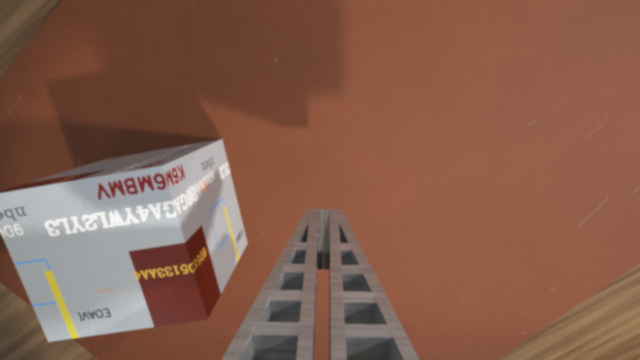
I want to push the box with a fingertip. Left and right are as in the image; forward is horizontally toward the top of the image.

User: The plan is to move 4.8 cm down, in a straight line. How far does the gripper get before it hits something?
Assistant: All the way

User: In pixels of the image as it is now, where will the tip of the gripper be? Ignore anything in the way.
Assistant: [324, 185]

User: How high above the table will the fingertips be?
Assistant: 1.2 cm

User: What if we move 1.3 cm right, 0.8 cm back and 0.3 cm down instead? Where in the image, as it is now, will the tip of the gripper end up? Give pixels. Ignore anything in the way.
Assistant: [356, 233]

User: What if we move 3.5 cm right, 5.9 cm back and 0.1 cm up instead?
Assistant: [402, 345]

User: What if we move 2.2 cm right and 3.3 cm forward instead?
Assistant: [382, 133]

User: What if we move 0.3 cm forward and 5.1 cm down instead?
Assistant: [324, 178]
